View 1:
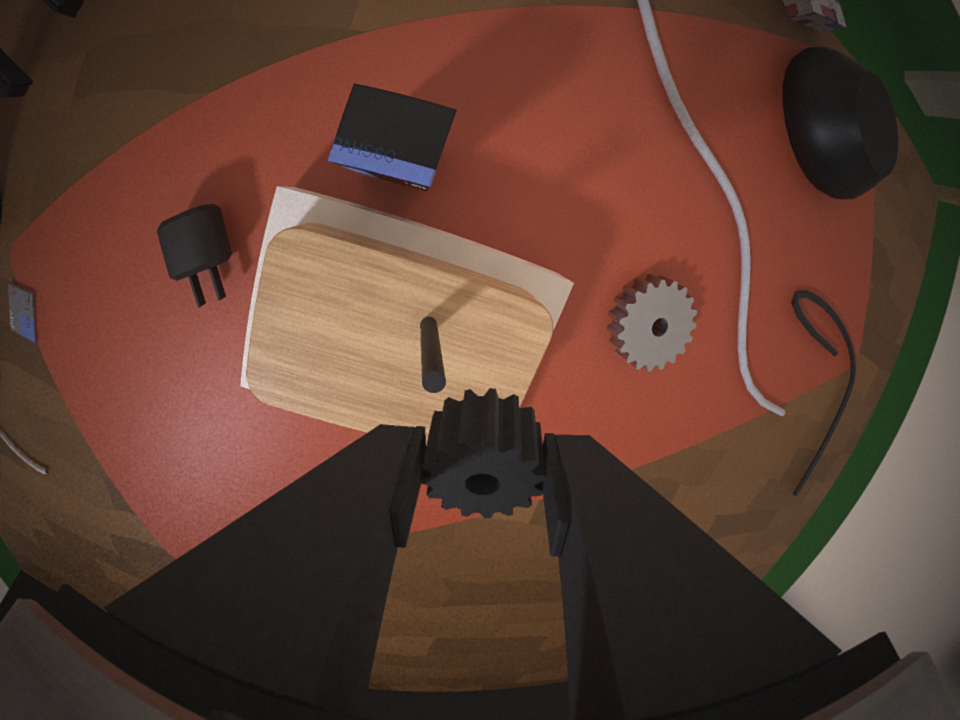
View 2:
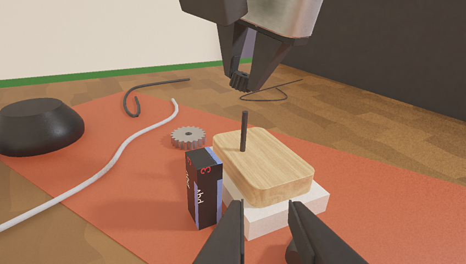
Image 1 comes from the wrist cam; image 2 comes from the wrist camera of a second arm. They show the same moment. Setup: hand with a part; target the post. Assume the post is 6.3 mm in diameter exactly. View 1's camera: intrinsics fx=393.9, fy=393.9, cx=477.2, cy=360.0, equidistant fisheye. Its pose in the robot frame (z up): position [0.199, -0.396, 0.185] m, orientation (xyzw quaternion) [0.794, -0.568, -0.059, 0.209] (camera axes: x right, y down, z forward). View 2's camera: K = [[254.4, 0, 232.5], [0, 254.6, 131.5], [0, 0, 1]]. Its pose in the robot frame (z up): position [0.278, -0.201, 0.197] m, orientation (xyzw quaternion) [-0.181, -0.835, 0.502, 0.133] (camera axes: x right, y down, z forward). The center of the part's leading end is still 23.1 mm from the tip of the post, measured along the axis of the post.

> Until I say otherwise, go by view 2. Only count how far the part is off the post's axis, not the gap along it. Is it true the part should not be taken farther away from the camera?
Yes
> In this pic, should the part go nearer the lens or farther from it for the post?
Nearer
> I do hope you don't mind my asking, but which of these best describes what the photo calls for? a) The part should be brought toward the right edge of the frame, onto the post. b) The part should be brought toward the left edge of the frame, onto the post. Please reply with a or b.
a
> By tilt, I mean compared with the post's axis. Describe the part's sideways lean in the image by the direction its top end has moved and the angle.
Right, 15.3°
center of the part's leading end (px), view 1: (485, 431)
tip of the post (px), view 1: (434, 382)
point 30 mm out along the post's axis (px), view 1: (441, 452)
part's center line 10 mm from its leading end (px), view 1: (483, 467)
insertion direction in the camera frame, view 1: [-0.14, -0.40, 0.91]
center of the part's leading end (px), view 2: (239, 87)
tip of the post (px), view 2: (245, 111)
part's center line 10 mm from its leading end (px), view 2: (243, 78)
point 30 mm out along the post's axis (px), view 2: (247, 83)
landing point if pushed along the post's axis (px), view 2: (238, 108)
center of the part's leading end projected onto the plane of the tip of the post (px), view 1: (471, 382)
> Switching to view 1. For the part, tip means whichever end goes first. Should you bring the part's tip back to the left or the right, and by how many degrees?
The left, 12.5°
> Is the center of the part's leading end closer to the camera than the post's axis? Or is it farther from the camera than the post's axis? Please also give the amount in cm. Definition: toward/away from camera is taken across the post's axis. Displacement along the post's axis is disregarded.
0.20 cm farther
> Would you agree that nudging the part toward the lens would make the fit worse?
No
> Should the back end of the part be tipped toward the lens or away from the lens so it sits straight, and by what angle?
Toward the lens, 8.9°
